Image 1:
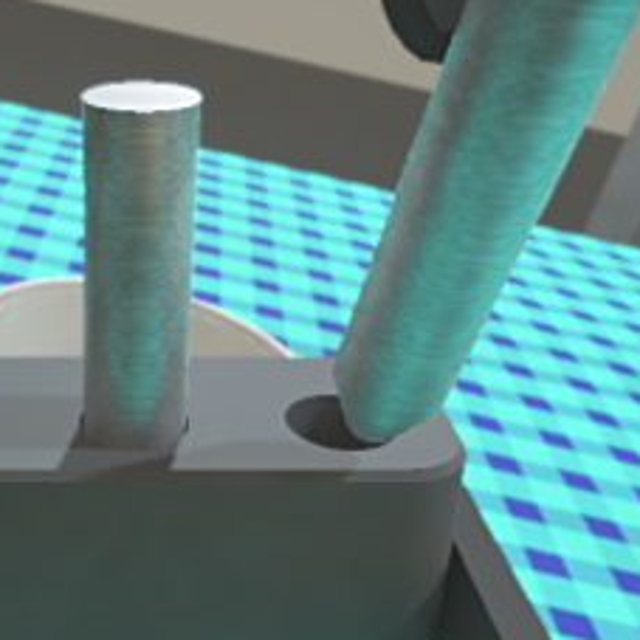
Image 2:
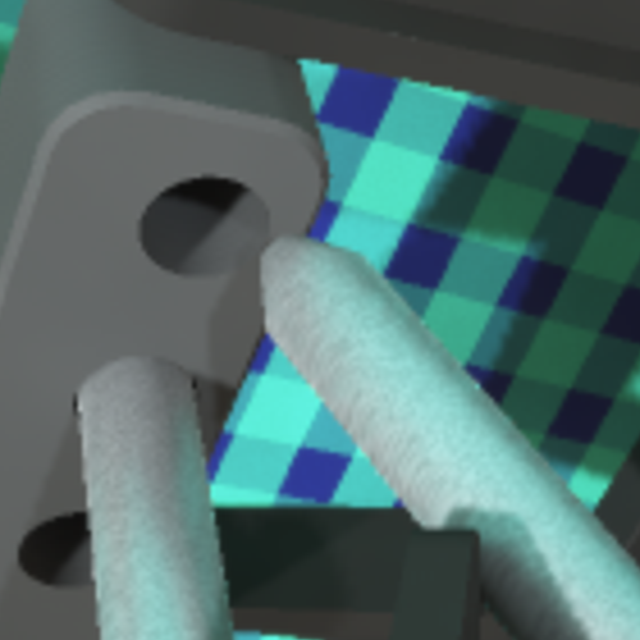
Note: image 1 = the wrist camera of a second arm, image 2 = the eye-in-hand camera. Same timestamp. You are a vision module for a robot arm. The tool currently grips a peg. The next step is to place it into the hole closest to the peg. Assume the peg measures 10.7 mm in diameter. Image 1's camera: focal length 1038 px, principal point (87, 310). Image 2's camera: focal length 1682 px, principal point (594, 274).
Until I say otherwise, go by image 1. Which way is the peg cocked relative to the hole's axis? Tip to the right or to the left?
Left

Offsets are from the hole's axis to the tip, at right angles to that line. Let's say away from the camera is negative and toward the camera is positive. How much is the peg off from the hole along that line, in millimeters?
+6 mm

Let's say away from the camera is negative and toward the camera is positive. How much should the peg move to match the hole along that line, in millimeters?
-6 mm

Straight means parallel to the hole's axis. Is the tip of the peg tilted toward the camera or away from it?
away

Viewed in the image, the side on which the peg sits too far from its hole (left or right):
Right

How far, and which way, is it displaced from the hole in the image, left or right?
3 mm right

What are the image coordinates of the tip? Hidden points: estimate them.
(370, 423)

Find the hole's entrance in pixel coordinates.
(340, 421)

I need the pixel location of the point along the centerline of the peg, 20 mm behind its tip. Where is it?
(435, 272)

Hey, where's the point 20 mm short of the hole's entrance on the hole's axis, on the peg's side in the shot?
(361, 243)

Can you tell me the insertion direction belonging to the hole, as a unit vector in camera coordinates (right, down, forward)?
[0.00, 0.91, 0.42]

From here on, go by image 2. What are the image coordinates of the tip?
(284, 256)

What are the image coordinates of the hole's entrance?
(205, 228)

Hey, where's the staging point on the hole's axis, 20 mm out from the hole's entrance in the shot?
(235, 382)

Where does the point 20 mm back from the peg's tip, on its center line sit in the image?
(403, 397)

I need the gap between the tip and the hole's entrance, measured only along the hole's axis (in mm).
4 mm

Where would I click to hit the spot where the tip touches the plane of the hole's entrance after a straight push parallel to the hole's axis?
(278, 230)

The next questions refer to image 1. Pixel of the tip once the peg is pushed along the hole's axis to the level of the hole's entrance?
(366, 454)
